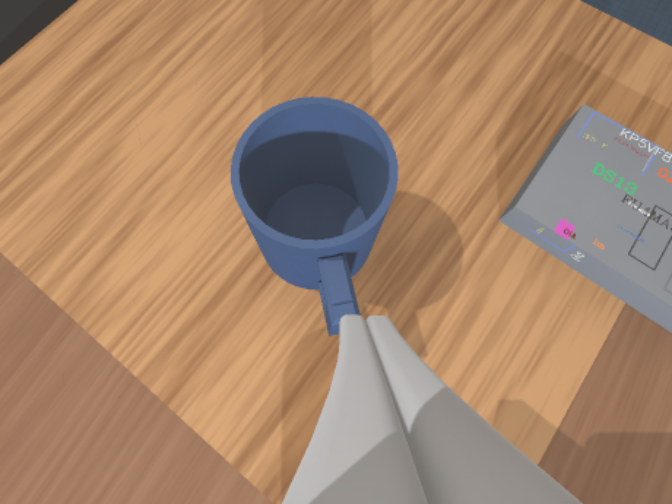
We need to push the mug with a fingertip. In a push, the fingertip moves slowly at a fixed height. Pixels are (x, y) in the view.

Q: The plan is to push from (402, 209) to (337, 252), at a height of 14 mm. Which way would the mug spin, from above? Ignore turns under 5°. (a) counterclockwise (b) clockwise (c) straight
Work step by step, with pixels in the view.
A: In the view, it goes mostly left.
The center of mass is at (317, 222). Projected to the push's height, it's at (318, 236).
The push's line passes below the center of mass.
Pushing left, below the center of mass, turns it clockwise.
Answer: b
